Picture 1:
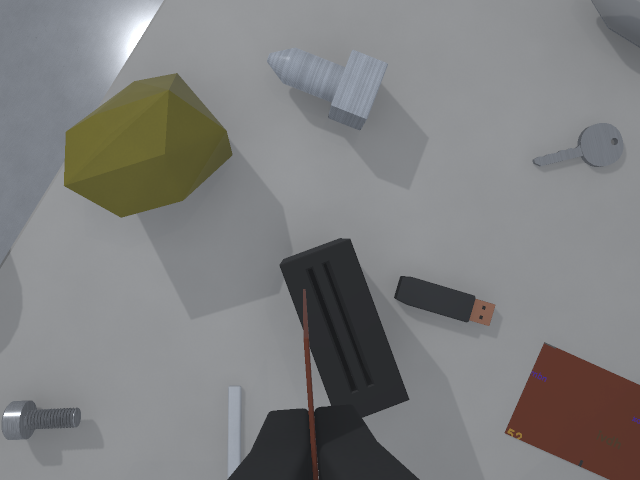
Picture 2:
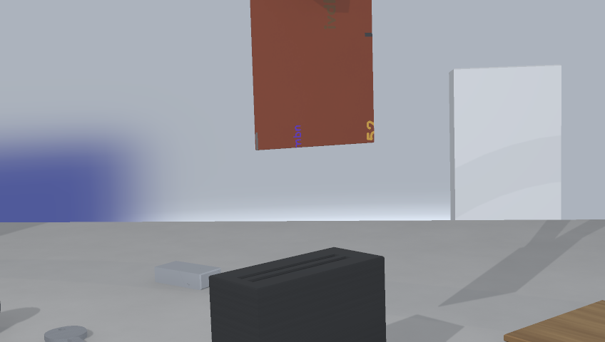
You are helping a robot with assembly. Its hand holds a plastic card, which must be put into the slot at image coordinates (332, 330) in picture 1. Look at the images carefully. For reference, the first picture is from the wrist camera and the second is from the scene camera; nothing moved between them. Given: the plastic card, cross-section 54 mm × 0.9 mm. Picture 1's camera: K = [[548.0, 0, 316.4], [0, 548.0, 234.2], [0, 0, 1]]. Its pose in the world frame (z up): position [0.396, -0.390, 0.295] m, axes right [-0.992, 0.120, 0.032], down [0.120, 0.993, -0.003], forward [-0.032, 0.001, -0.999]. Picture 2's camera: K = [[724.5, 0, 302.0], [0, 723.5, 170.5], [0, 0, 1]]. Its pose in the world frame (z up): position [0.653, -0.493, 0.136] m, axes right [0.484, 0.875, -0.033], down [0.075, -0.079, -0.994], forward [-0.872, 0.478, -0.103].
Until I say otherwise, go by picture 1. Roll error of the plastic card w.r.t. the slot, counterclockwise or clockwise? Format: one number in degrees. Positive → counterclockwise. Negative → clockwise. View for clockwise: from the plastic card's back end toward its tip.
-16
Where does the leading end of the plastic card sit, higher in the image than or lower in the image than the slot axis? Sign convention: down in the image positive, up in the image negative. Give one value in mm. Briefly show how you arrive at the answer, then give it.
Tip at [309, 370], slot at [332, 330]
Gap along the axis ≈ 52.6 mm
Pushed straight in, it lands at [307, 340]
Its miss has a component of 9.9 px down in the image
Scale that way ≈ 2.35 px/mm
Offset = 9.9 / 2.35 = 4.2 mm
So: 4.2
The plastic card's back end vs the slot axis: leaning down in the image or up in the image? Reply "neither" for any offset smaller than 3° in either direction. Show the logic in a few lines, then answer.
Tip at [309, 370]
50 mm back along its center line: [312, 422]
If it were straight, that would be at [313, 422]
The difference has a component of 0.4 px down in the image
At about 4.22 px/mm, that's 0.4 / 4.22 = 0.1 mm
Its back end leans asin(0.1 / 50) = 0° that way
So: neither
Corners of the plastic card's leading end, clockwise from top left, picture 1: [303, 293], [305, 292], [316, 448], [313, 448]
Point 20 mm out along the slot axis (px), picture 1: [335, 339]
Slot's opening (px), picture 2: [302, 268]
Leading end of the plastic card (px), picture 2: [317, 146]
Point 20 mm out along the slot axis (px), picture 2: [300, 222]
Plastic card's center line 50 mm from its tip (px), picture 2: [313, 22]
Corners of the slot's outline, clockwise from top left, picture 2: [249, 280], [345, 256], [348, 257], [253, 281]
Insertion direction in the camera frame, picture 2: [0.03, 0.99, 0.10]
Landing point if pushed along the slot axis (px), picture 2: [321, 272]
